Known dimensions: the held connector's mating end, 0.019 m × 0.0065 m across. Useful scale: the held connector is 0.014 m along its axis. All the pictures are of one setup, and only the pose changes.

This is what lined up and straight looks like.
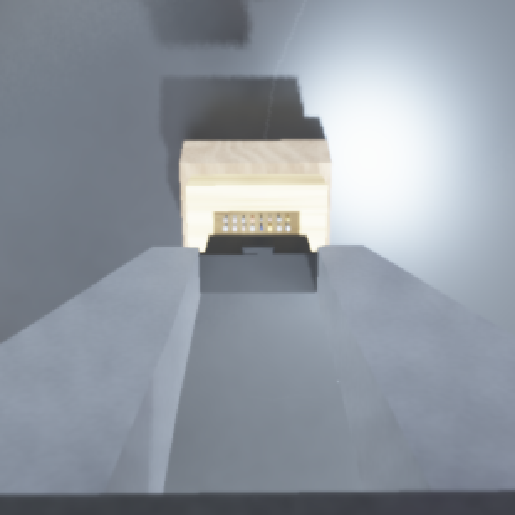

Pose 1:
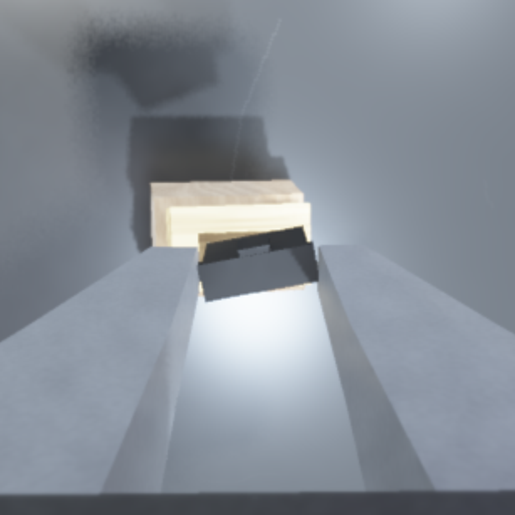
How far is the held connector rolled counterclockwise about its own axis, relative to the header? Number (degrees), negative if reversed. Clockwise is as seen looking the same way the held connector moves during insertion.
11

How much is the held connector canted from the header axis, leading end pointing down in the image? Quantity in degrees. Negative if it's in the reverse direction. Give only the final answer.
-15

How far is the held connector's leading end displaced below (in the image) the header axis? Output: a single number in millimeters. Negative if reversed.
-0.2

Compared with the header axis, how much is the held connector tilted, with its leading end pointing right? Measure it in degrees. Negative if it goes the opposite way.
12
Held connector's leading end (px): (257, 249)
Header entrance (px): (243, 247)
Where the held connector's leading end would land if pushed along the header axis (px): (242, 246)
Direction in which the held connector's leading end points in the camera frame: [-0.01, -0.34, 0.94]

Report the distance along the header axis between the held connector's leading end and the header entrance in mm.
Hard to tell when looking along the axis: probably 11 to 26 mm. A side view would help.

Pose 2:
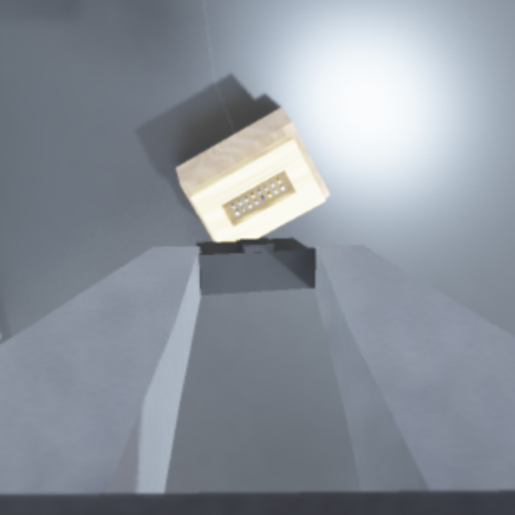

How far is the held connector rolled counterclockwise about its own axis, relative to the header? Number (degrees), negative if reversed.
-28

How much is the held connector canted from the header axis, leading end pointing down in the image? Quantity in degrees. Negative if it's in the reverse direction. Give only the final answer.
5

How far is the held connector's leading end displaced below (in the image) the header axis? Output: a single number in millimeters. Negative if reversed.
2.4

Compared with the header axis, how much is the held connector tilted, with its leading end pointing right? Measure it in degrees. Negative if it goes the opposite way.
-8
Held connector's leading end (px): (245, 256)
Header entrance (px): (258, 199)
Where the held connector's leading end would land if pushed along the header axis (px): (239, 208)
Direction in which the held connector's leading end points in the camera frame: [-0.19, -0.23, 0.96]

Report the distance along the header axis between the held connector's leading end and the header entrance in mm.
Hard to tell when looking along the axis: probably 42 to 59 mm. A side view would help.

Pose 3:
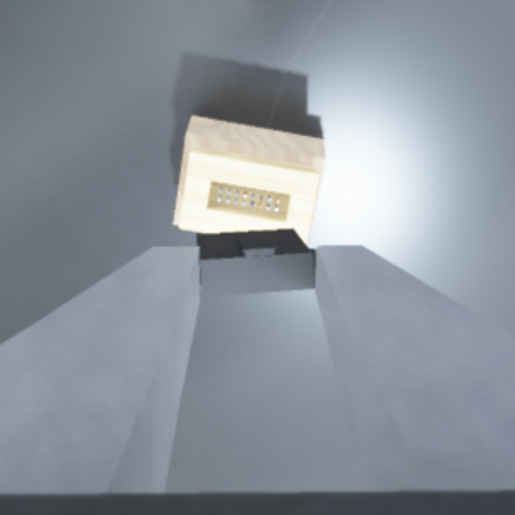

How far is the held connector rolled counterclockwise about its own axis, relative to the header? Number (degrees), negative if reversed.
10

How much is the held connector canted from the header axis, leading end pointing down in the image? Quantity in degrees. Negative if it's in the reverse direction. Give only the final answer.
-6

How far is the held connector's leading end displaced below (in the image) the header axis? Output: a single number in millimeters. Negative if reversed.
3.0

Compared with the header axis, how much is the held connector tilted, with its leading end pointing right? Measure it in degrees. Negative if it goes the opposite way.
-10
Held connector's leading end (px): (245, 245)
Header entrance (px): (248, 201)
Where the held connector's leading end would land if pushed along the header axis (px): (246, 214)
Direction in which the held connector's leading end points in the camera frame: [-0.18, -0.41, 0.89]

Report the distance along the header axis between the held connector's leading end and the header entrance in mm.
Hard to tell when looking along the axis: probably 25 to 41 mm. A side view would help.

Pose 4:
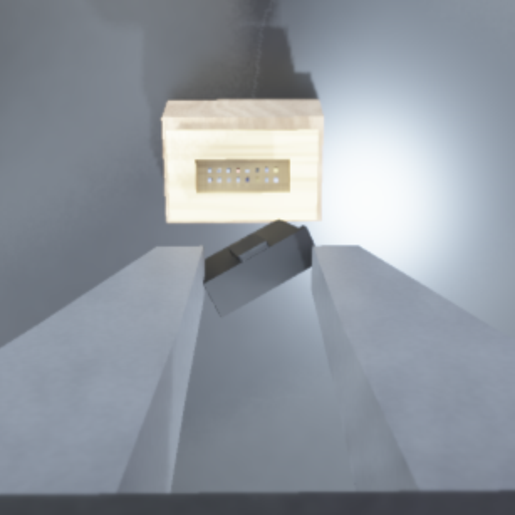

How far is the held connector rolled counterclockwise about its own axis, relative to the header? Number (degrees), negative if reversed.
25

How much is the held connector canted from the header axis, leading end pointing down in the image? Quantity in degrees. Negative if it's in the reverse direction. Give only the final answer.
1

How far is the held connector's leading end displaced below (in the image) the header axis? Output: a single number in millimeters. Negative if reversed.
14.2

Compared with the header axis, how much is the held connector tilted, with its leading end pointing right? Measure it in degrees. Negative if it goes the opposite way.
-16
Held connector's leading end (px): (243, 255)
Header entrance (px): (242, 176)
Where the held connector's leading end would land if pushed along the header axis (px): (244, 243)
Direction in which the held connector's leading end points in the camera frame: [-0.28, -0.24, 0.93]

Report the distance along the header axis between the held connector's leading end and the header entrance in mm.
Hard to tell when looking along the axis: probably 8 to 22 mm. A side view would help.

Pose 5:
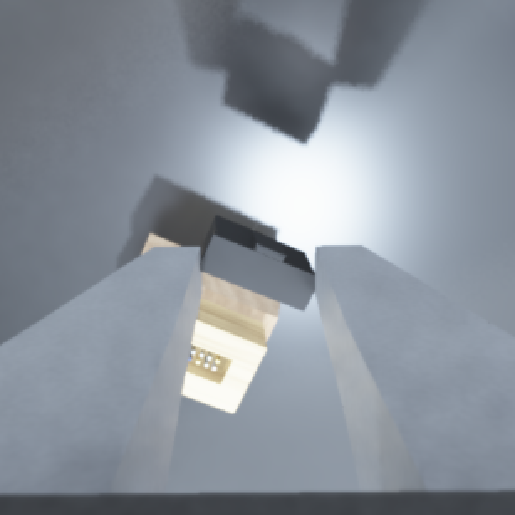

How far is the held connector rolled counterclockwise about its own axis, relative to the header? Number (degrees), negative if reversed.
0

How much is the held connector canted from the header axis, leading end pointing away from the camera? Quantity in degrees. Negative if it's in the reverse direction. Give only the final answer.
-1

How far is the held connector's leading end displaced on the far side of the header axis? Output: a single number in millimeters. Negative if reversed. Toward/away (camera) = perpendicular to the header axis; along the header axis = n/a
-29.2

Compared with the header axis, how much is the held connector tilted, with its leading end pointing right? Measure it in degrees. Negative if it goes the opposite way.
-2
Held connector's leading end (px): (254, 247)
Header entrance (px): (186, 357)
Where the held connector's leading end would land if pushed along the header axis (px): (253, 235)
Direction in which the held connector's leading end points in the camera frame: [-0.08, -0.37, 0.92]
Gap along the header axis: 8.1 mm

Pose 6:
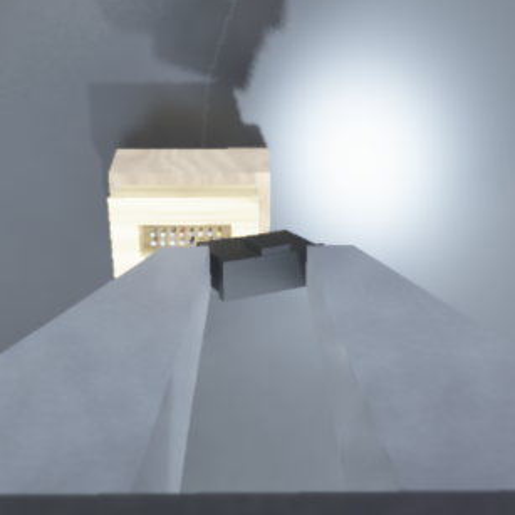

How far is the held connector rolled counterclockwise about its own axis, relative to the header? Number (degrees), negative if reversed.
0

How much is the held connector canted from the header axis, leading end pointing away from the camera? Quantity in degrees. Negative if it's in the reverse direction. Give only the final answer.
6

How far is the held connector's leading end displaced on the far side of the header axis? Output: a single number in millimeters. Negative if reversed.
-3.6

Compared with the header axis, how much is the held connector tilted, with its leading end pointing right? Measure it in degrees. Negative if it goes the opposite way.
-26
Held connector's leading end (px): (242, 251)
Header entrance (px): (185, 240)
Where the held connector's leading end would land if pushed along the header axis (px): (243, 236)
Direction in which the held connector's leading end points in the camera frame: [-0.45, -0.30, 0.84]
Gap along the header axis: 10.6 mm
